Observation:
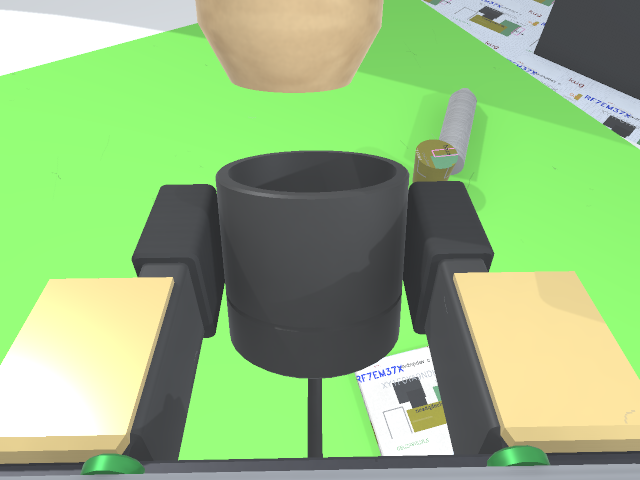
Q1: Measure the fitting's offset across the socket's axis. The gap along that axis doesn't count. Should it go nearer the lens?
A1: Yes
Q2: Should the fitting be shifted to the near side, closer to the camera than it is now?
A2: Yes
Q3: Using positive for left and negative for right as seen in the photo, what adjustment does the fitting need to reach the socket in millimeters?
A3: -3.4 mm
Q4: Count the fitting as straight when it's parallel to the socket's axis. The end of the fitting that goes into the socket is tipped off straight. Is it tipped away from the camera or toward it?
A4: away
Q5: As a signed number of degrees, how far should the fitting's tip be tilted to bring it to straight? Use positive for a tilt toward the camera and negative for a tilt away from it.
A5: +8°
